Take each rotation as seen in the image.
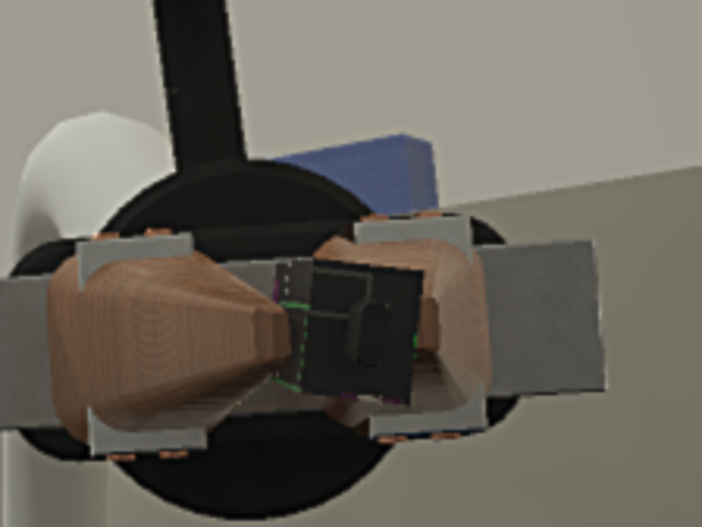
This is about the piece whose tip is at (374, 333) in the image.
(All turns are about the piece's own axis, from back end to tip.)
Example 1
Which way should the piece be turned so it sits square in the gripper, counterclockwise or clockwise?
Counterclockwise

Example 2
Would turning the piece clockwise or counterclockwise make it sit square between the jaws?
Counterclockwise
